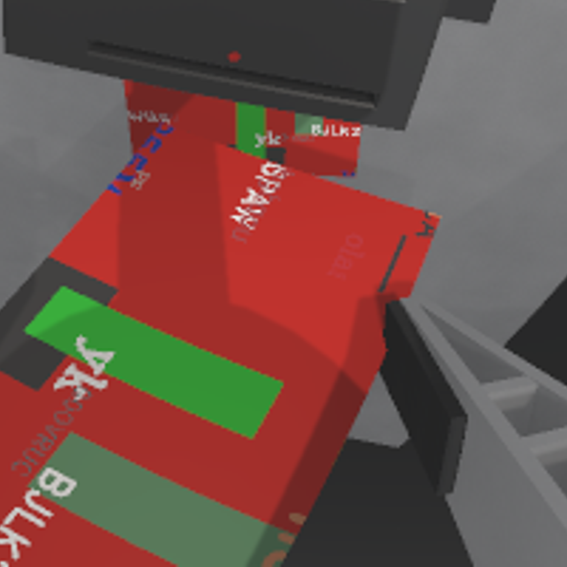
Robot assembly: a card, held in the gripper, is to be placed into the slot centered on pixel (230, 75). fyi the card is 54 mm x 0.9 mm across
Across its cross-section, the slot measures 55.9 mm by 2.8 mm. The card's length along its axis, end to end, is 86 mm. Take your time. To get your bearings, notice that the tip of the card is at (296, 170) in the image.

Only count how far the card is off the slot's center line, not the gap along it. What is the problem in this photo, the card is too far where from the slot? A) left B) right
B

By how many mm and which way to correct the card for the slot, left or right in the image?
15.0 mm left

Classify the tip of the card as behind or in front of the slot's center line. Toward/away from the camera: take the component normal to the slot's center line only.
Behind

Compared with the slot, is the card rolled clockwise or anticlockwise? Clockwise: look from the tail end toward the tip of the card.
Anticlockwise

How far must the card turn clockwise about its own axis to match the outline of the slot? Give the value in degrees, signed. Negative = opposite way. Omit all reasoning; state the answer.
5

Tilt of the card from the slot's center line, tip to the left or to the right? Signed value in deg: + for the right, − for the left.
16

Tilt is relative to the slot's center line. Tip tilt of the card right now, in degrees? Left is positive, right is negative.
-16°
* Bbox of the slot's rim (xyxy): [88, 41, 376, 106]
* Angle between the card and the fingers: 39 degrees
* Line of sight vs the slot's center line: 40 degrees
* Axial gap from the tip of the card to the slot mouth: 17.0 mm
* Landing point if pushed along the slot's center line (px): (304, 108)
